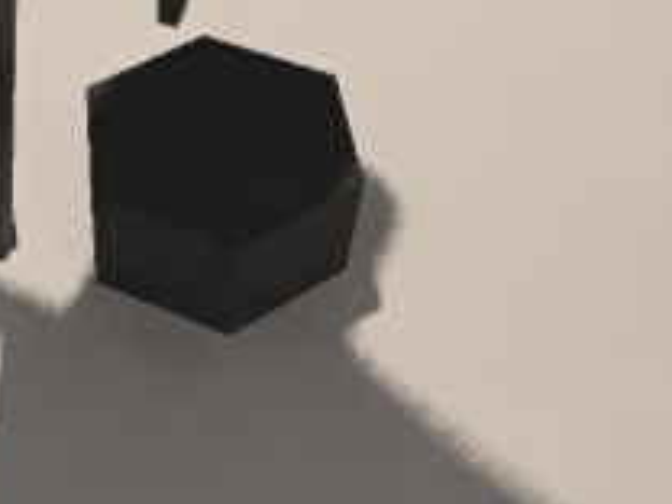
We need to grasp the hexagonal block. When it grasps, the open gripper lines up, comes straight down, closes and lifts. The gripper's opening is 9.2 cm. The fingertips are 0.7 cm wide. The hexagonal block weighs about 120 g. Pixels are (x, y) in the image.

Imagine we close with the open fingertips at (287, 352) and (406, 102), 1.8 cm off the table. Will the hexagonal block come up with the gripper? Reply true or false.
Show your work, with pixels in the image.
Way in: clear.
The fingers overlap it by 1.6 cm from their tips.
They only catch its edge, so the first finger pushes it aside.
Answer: false
